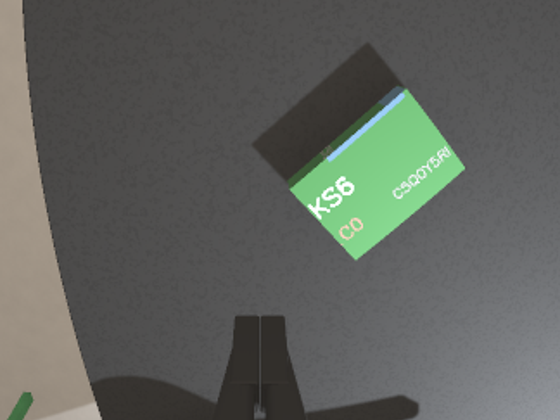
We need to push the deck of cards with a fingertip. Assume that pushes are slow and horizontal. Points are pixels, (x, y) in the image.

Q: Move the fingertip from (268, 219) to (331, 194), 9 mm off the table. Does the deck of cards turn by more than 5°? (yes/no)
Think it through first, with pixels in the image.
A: In the image, it goes mostly right.
The center of mass is at (377, 174).
The push's line passes through the center of mass.
Pushing right, through the center of mass, slides it with almost no turn.
Answer: no
